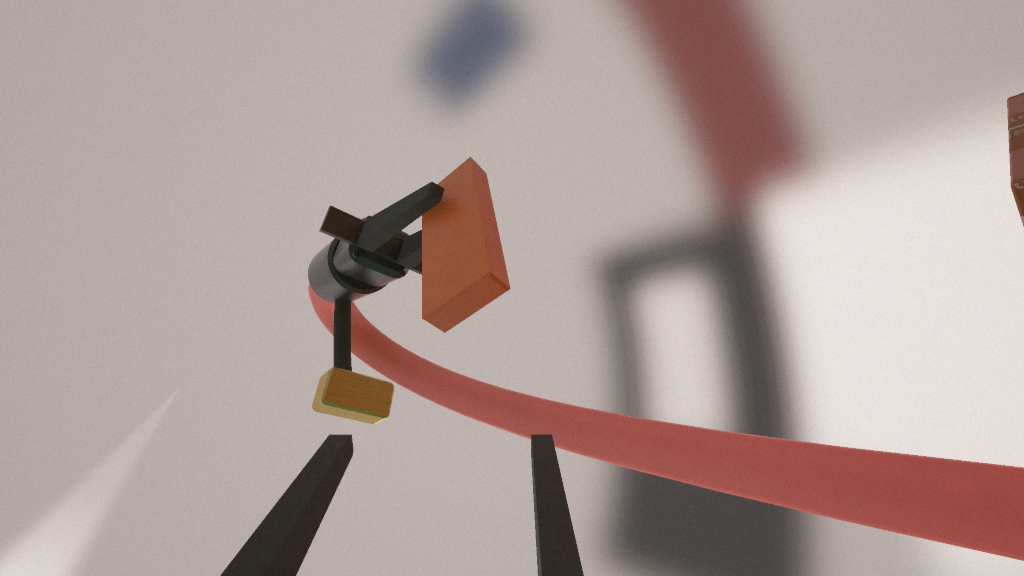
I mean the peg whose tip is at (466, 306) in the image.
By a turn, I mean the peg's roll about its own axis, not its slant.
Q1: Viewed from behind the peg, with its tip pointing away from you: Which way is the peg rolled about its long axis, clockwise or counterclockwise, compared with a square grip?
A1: Counterclockwise

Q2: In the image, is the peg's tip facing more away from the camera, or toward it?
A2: Toward

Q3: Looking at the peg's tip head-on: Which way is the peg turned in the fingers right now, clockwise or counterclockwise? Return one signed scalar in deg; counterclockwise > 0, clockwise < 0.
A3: -14.5

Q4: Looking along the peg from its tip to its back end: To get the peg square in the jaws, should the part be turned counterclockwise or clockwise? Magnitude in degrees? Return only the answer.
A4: 14.5° counterclockwise
